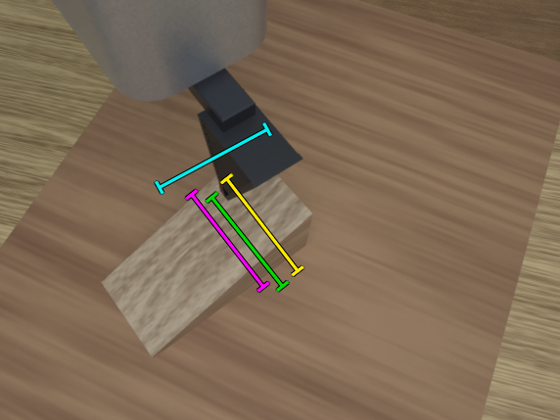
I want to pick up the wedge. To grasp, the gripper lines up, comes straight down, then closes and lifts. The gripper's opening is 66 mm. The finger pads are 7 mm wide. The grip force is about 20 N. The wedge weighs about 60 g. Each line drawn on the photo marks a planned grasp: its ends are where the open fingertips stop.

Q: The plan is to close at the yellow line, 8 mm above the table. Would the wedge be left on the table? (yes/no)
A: no
